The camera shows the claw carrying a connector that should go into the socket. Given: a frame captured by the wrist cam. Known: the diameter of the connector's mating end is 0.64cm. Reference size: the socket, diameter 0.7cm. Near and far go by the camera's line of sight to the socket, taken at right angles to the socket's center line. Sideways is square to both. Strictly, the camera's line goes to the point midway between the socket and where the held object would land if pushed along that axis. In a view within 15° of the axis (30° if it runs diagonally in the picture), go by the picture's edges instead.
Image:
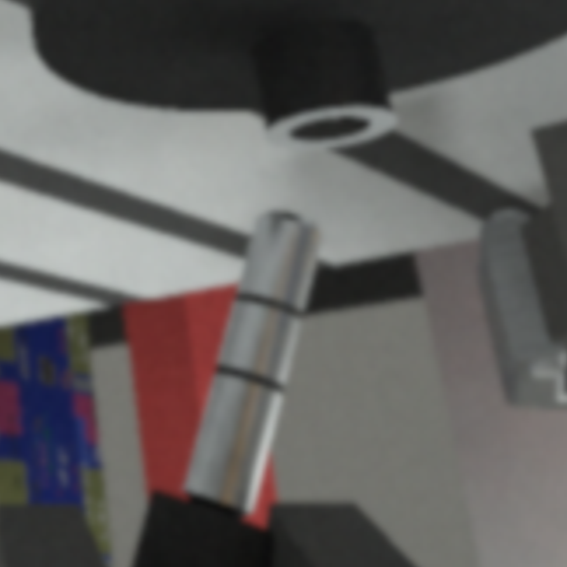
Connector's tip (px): x=291, y=218
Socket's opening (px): x=329, y=128
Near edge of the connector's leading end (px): x=289, y=212
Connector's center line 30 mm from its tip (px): x=215, y=511
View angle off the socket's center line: 72°
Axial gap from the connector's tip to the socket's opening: 4.4 mm
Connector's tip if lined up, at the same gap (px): x=338, y=174
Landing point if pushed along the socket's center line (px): x=283, y=176
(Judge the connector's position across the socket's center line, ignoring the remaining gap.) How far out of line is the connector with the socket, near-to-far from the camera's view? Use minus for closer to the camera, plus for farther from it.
+14.0 mm
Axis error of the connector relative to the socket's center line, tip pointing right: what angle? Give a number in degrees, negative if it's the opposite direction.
22
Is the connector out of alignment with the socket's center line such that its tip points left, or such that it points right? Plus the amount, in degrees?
Right, 22°
